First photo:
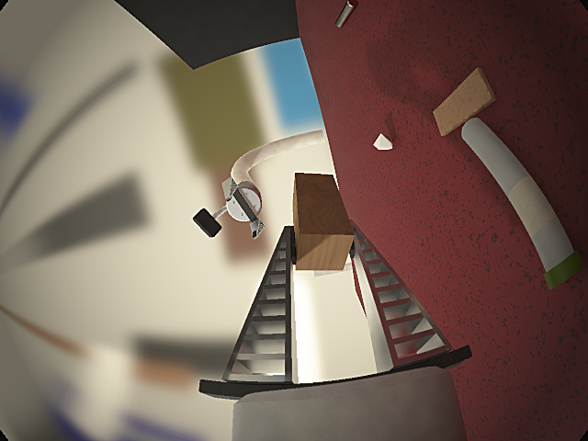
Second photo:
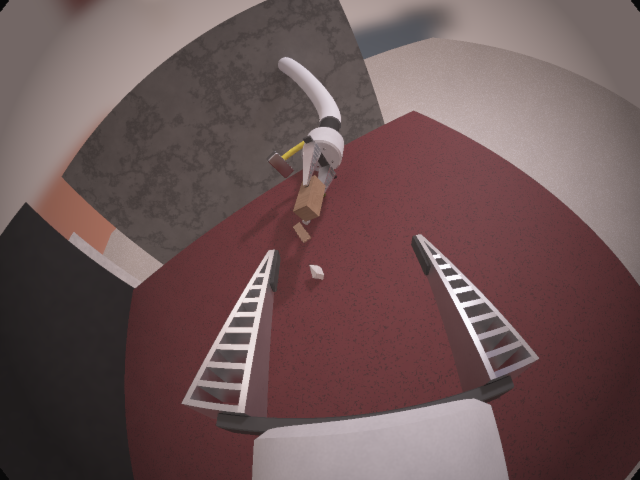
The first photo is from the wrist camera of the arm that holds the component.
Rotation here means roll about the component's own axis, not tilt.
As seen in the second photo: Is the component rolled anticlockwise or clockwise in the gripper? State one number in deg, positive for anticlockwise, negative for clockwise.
10

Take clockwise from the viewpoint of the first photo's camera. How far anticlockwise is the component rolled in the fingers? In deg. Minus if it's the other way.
-10

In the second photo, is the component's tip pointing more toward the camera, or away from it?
Toward
